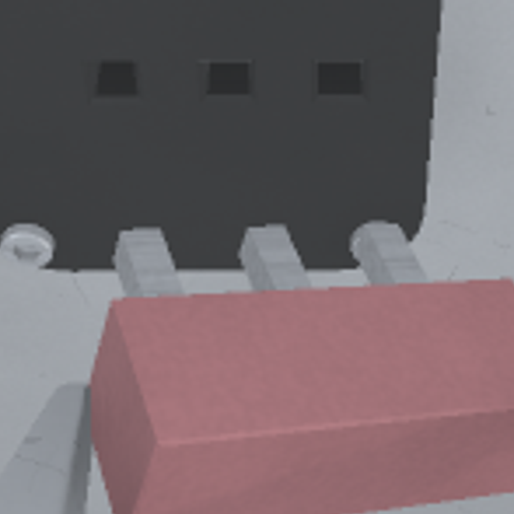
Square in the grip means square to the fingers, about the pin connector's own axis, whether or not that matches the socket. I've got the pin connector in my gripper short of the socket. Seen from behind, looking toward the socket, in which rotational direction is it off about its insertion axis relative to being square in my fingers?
Clockwise
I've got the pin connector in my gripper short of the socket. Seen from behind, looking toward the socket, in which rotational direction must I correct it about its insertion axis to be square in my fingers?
Counter-clockwise
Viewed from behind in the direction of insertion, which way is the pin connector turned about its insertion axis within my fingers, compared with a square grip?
Clockwise
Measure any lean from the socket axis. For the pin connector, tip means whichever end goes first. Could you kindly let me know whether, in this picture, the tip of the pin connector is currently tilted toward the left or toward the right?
The tip is tilted toward the left.
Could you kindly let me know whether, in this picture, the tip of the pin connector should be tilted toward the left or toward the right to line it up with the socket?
The tip should be tilted toward the right.
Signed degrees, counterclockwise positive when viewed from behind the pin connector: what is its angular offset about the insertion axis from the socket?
-18
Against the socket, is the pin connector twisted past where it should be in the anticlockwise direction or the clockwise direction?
clockwise
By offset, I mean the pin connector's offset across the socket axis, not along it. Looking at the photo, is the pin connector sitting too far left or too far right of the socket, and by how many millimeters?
Too far right, 4.2 mm
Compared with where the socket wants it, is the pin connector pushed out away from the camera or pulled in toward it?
Pulled in
